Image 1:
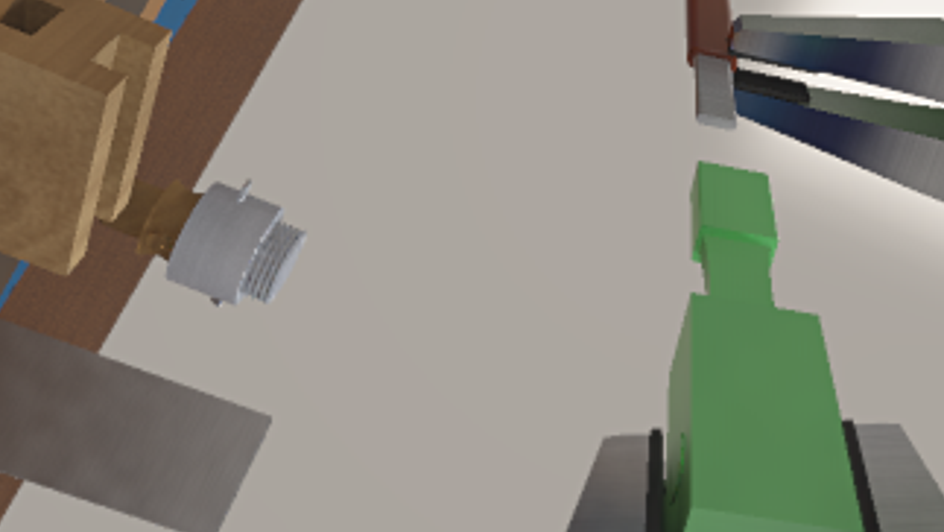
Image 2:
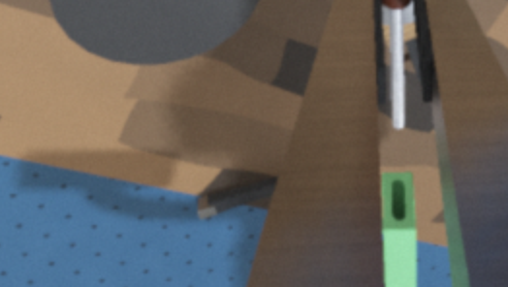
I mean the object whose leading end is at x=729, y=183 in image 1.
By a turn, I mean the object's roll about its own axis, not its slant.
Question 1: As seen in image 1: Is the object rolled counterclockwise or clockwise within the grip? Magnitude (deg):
15 degrees clockwise
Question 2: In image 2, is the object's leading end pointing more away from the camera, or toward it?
toward
